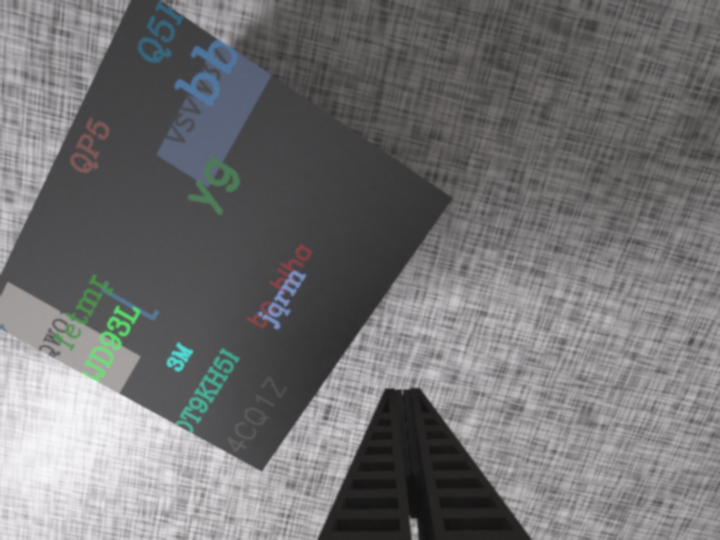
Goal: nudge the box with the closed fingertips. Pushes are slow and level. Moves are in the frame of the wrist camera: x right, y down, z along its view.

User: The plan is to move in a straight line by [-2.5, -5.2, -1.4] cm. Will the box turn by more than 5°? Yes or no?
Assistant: Yes

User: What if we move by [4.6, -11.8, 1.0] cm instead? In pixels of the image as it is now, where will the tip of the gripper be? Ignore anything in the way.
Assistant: [548, 14]

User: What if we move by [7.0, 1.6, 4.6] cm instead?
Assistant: [574, 417]

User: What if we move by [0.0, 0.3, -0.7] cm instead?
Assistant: [404, 430]
